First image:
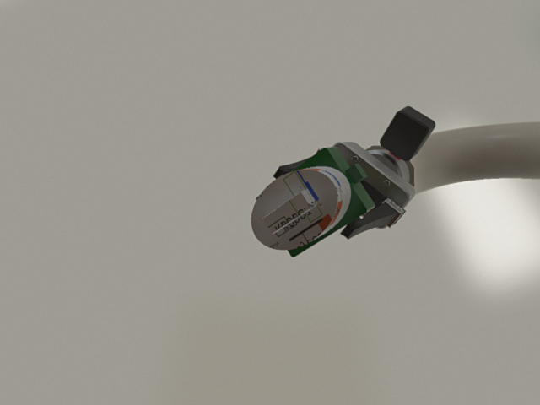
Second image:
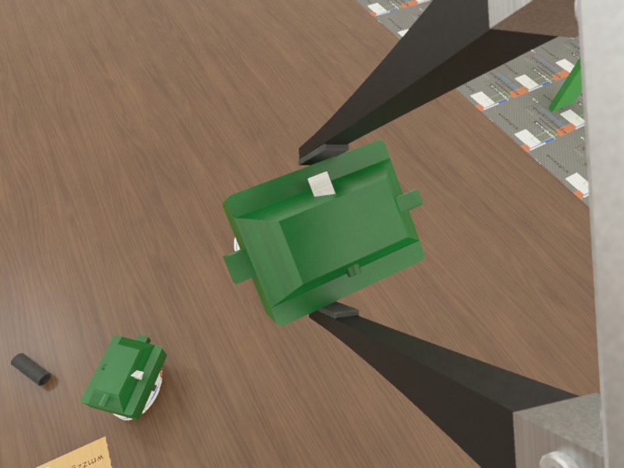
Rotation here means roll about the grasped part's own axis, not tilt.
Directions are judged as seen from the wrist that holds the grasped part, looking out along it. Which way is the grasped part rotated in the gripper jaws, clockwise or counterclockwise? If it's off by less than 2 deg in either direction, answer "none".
Counterclockwise
